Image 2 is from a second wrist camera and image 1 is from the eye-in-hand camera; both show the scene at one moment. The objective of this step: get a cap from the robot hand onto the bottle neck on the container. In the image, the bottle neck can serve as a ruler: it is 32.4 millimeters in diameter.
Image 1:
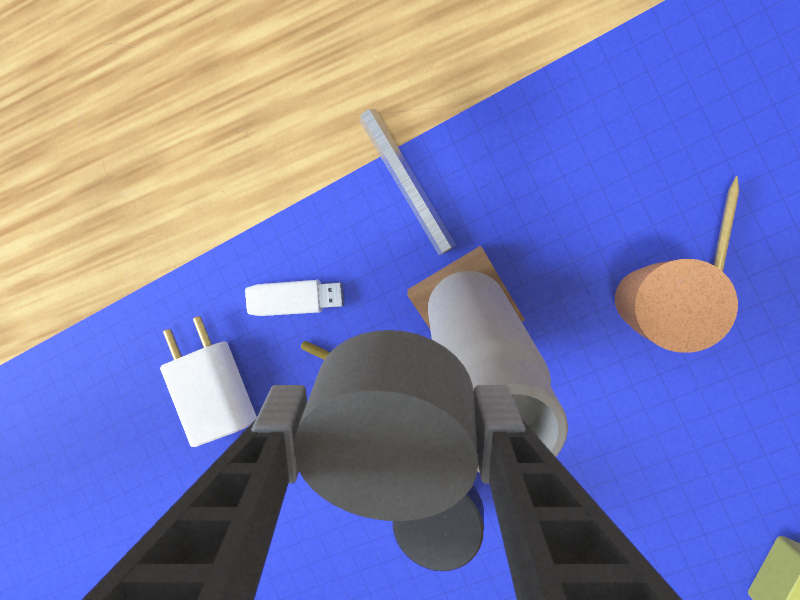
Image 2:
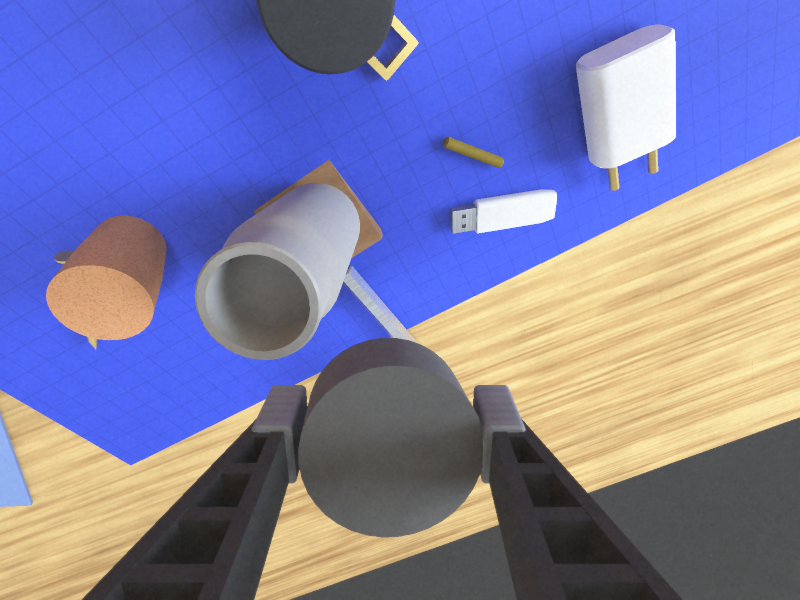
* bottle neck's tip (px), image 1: (511, 434)
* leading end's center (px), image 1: (394, 394)
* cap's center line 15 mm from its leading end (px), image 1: (387, 442)
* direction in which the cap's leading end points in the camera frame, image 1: [0.09, -0.50, 0.86]
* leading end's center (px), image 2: (386, 412)
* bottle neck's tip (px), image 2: (257, 304)
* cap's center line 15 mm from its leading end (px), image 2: (391, 441)
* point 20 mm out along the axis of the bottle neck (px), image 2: (232, 338)
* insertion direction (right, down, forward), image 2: [0.00, -0.35, 0.93]
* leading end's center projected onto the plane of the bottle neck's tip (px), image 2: (388, 381)
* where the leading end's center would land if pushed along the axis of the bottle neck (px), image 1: (395, 365)
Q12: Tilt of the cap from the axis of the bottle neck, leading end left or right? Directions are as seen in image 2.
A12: left
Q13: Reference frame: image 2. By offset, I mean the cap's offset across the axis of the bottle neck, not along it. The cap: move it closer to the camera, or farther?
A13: Closer
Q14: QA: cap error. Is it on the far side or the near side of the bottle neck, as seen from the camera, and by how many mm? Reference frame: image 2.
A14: Far side, 9.9 mm
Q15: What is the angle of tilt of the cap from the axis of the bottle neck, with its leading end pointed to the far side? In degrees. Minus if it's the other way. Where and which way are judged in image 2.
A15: 10.7
